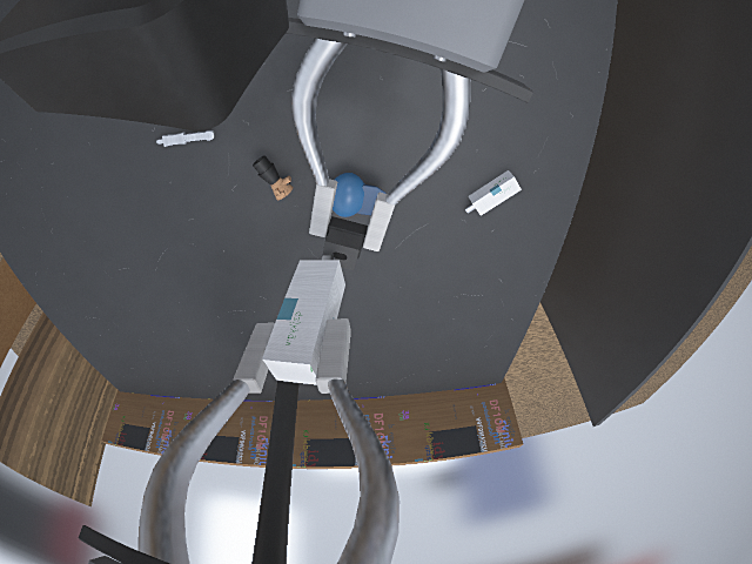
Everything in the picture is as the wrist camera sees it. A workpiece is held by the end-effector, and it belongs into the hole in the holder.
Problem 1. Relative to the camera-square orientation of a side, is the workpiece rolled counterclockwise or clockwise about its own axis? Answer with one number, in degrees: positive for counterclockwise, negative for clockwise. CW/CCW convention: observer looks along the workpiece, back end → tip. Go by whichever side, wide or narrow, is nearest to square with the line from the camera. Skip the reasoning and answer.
25

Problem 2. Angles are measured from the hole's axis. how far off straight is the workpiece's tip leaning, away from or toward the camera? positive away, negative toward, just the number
-5°

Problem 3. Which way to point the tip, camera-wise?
Away from the camera.

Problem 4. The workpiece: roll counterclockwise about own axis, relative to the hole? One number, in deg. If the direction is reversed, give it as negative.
20

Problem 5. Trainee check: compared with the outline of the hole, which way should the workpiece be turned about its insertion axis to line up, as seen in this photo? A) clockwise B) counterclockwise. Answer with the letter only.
A
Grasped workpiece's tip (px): (328, 257)
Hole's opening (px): (339, 256)
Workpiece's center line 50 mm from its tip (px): (303, 333)
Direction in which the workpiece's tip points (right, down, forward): [0.12, -0.72, 0.68]
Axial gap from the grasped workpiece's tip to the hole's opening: 3.9 mm
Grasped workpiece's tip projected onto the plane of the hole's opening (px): (329, 253)
